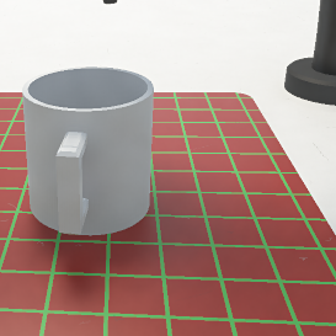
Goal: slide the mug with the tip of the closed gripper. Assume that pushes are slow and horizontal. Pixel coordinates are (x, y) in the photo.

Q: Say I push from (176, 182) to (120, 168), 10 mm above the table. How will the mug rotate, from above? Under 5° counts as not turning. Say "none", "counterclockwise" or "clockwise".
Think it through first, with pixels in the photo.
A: In the photo, it goes mostly left.
The center of mass is at (87, 159). Projected to the push's height, it's at (87, 192).
The push's line passes above the center of mass.
Pushing left, above the center of mass, turns it counterclockwise.
Answer: counterclockwise
